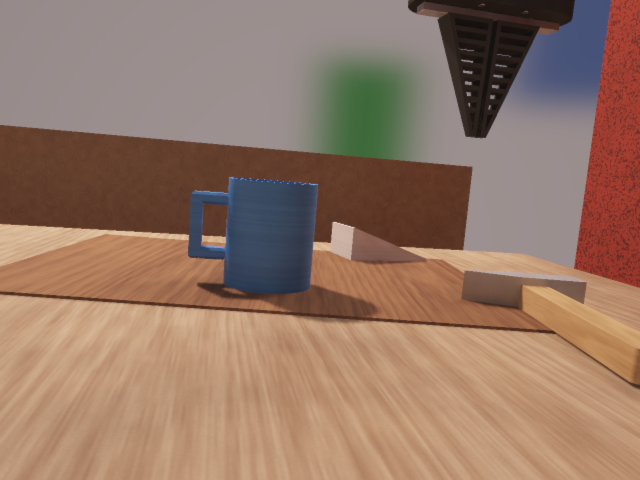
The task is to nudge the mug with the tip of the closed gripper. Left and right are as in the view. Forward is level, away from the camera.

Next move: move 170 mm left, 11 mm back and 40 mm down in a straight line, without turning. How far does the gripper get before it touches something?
All the way
